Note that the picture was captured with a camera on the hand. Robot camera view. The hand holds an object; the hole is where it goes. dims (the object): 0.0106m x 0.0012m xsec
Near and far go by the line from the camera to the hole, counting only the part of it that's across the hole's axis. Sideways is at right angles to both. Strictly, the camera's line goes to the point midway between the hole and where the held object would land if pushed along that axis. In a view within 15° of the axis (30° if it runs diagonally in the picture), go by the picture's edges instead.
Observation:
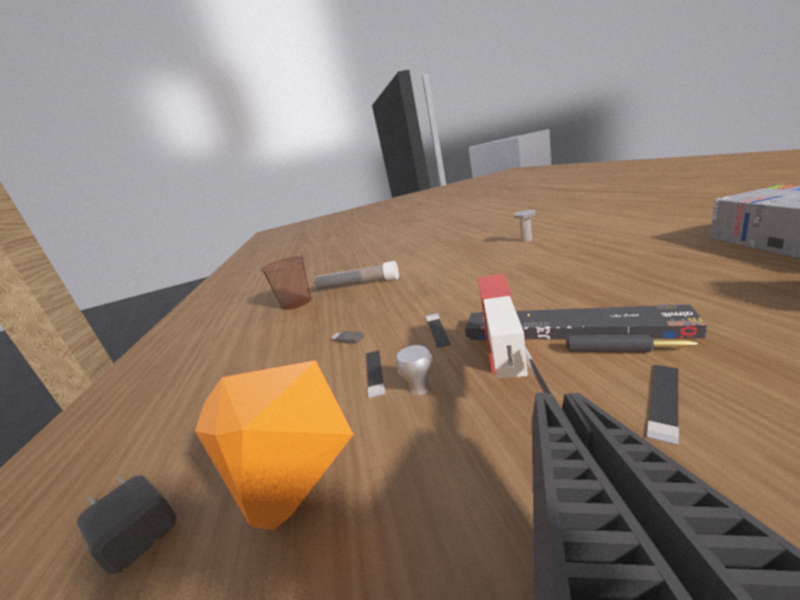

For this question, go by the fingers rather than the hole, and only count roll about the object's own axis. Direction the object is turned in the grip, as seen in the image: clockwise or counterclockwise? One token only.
counterclockwise
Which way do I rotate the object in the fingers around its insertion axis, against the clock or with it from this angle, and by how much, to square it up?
With the clock, 22°
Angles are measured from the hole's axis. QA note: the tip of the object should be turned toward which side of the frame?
Right
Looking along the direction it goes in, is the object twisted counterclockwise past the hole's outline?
Yes.
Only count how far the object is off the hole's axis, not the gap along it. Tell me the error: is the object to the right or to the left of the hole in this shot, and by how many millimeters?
To the right, 7.4 millimeters
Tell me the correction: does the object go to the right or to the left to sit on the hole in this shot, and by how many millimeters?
To the left, 7.4 millimeters
